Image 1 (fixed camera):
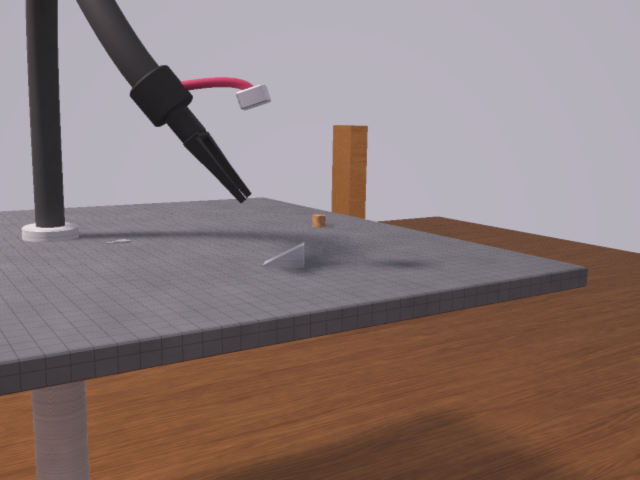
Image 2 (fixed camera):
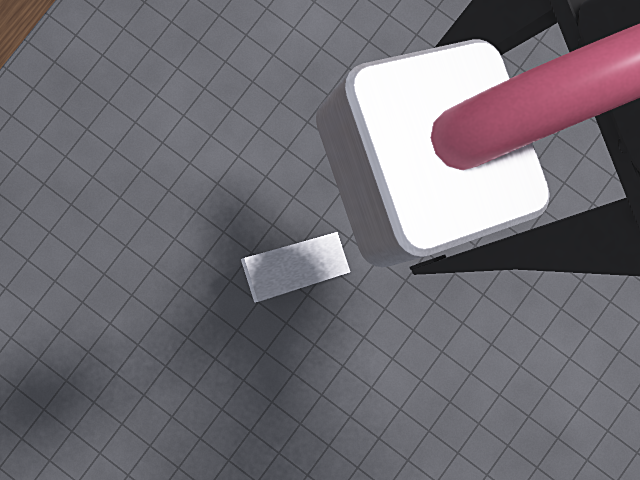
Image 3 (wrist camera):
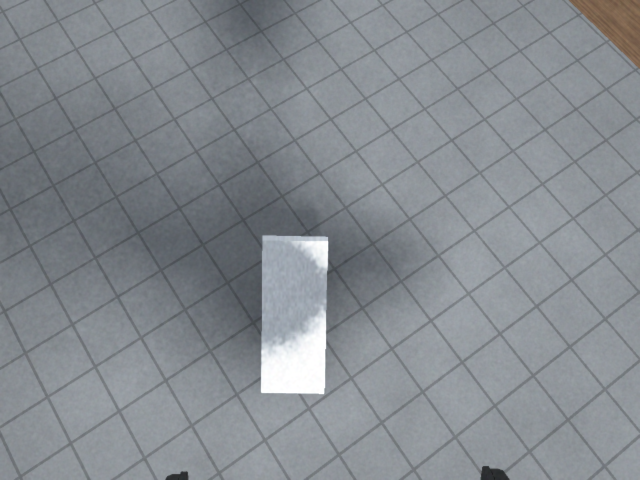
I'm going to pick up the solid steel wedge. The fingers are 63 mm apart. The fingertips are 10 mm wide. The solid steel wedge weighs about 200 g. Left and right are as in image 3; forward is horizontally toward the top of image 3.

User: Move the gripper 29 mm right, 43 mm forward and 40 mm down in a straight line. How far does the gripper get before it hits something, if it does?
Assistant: All the way
